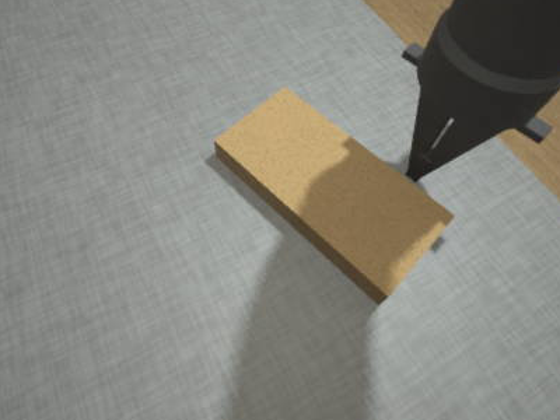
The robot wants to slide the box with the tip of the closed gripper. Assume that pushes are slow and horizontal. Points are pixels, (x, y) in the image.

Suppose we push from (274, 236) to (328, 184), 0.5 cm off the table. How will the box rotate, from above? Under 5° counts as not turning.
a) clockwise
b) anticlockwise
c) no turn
c
